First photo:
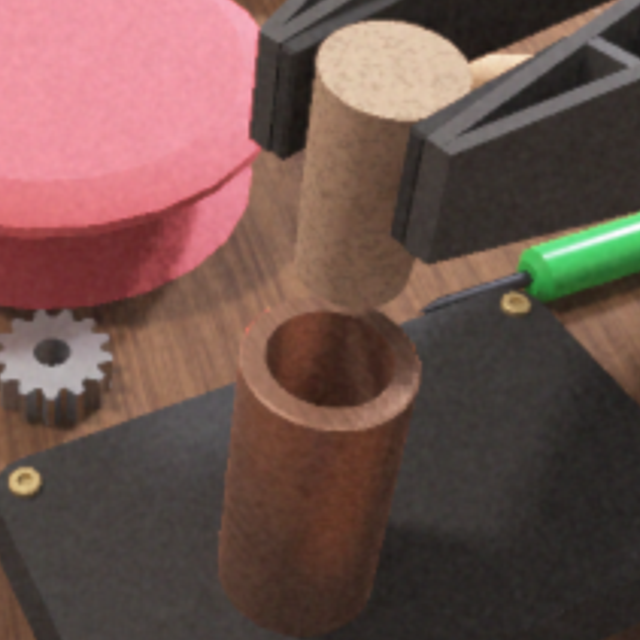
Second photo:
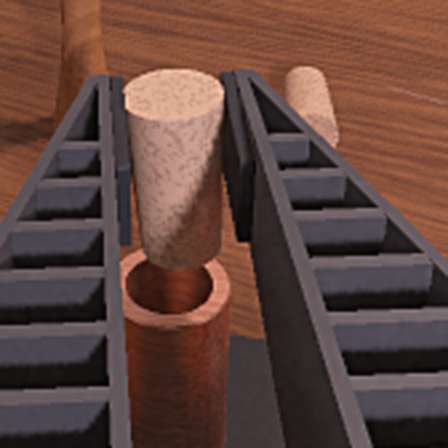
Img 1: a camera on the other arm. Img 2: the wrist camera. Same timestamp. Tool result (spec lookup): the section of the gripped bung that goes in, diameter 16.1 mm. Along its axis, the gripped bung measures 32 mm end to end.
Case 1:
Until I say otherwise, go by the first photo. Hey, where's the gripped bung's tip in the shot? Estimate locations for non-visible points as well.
(352, 264)
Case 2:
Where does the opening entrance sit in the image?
(330, 358)
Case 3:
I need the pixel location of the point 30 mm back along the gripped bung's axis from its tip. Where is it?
(391, 82)
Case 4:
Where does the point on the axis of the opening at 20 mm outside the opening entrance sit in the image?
(348, 246)
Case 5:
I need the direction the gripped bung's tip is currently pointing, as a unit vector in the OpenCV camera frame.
[-0.05, 0.71, 0.70]
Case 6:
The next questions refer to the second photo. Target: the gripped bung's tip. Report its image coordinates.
(181, 244)
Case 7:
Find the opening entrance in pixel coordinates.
(169, 283)
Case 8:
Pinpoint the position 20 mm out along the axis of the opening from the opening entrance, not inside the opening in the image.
(169, 200)
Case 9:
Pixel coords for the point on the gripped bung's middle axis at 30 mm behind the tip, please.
(173, 104)
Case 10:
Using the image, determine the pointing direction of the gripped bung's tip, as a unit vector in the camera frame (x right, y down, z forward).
[0.08, 0.86, 0.50]
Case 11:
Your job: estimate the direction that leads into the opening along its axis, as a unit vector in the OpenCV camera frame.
[0.02, 0.85, 0.52]
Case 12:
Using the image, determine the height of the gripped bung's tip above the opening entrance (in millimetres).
13 mm
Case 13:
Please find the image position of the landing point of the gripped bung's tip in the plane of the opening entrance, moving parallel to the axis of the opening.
(181, 297)
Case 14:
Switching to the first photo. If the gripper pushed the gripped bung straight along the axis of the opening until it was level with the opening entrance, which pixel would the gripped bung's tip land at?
(340, 335)
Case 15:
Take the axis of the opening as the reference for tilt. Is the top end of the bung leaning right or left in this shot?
Right.
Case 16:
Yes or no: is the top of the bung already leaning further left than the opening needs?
no
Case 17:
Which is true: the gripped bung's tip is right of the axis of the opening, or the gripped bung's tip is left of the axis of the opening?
right
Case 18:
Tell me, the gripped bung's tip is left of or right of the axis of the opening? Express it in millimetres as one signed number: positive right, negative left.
1
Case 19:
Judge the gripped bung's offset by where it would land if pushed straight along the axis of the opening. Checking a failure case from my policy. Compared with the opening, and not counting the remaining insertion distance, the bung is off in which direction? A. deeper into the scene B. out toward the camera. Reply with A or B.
A
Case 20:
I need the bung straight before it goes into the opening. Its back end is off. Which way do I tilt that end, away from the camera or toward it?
Away from the camera.
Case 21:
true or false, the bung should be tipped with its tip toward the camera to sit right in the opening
true
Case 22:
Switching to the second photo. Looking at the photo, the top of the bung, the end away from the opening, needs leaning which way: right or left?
right
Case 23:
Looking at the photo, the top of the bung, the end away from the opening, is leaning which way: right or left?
left
